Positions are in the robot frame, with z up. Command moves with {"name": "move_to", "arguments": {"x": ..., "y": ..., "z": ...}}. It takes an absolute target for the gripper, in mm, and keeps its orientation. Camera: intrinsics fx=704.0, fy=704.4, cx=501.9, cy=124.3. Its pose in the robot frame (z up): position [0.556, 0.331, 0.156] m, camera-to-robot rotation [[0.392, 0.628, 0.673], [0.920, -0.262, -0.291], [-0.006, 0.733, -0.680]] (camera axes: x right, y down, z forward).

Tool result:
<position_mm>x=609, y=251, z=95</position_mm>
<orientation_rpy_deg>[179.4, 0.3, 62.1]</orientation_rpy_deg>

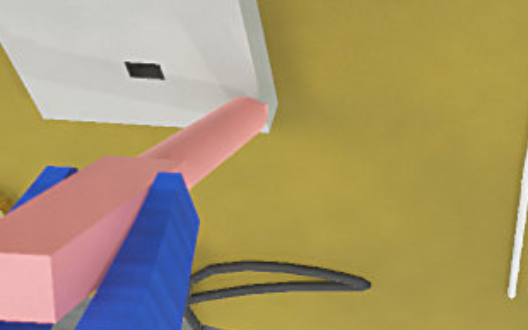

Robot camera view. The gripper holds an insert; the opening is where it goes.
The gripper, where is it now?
x=609, y=251, z=95

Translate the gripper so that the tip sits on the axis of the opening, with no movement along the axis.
{"name": "move_to", "arguments": {"x": 591, "y": 236, "z": 95}}
